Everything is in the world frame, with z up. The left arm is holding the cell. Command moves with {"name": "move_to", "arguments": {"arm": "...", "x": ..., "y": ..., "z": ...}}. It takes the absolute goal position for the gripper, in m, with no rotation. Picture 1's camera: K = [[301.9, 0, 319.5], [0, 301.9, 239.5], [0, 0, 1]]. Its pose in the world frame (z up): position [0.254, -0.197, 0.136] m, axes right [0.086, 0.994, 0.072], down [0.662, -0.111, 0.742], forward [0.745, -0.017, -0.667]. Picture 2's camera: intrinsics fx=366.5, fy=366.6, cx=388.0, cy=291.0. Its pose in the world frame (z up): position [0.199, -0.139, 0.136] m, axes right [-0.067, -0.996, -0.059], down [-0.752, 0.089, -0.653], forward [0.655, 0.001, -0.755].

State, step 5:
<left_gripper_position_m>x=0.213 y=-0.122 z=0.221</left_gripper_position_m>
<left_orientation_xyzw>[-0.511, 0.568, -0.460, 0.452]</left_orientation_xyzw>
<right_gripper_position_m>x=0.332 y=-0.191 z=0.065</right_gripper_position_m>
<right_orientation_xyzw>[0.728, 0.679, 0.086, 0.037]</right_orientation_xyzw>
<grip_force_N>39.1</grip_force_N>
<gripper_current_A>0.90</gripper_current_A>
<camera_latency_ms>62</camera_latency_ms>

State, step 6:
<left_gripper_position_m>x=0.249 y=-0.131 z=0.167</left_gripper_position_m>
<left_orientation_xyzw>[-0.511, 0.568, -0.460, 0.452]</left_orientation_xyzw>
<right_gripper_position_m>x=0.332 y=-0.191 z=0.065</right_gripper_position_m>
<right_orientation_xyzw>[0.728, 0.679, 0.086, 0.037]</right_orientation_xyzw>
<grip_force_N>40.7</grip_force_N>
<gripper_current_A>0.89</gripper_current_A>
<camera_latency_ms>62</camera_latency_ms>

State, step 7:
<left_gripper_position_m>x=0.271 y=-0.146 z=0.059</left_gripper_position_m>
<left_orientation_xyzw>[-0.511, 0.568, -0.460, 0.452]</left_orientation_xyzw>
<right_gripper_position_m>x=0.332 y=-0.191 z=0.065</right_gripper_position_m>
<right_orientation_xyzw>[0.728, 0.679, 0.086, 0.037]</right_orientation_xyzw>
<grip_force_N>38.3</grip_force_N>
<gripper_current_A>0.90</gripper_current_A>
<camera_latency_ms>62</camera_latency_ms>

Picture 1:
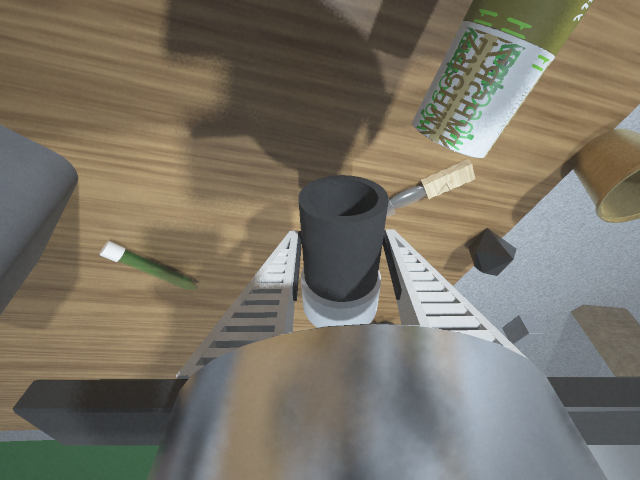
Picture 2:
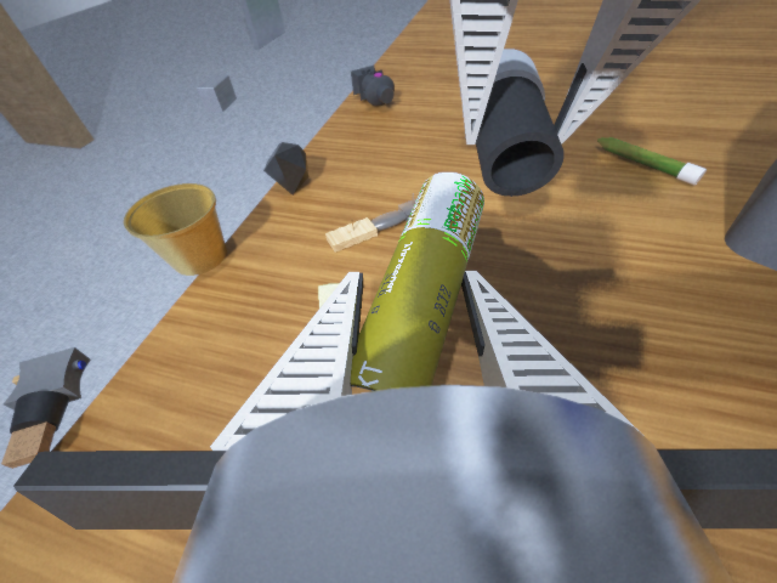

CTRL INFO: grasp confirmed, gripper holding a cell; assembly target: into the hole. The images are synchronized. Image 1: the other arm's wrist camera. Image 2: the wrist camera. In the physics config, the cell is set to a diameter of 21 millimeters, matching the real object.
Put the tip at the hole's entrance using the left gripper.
{"name": "move_to", "arguments": {"arm": "left", "x": 0.288, "y": -0.174, "z": 0.058}}
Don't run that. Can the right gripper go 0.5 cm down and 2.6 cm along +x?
{"name": "move_to", "arguments": {"arm": "right", "x": 0.358, "y": -0.191, "z": 0.060}}
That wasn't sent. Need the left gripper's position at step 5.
x=0.213 y=-0.122 z=0.221
